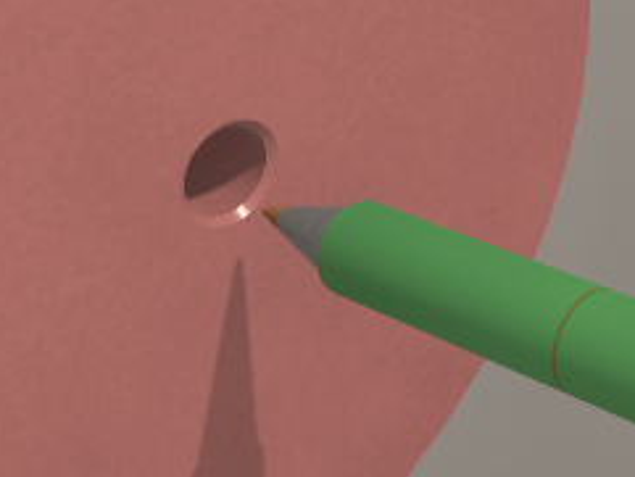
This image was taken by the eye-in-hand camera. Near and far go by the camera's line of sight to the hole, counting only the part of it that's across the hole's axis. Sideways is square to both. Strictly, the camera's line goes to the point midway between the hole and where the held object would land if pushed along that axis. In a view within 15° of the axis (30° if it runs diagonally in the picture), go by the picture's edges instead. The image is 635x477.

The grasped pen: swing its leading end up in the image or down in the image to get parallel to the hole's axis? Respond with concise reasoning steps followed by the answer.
Leading end at [266, 211]
30 mm back along its center line: [495, 303]
If it were straight, that would be at [494, 332]
The difference has a component of 26.7 px up in the image
At about 14.93 px/mm, that's 26.7 / 14.93 = 1.8 mm
Its tail end leans asin(1.8 / 30) = 3° that way, so its leading end points down in the image
So: up
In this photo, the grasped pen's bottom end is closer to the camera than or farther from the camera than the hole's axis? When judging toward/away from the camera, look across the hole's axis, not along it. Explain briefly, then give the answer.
Leading end at [266, 211], hole at [230, 173]
Gap along the axis ≈ 3.6 mm
Pushed straight in, it lands at [242, 198]
Its miss has a component of 23.6 px farther from the camera
Scale that way ≈ 9.09 px/mm
Offset = 23.6 / 9.09 = 2.6 mm
So: farther
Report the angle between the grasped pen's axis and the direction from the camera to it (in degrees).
38
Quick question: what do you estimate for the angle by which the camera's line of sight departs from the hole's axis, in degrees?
39
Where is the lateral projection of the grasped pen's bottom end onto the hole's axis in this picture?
[254, 185]
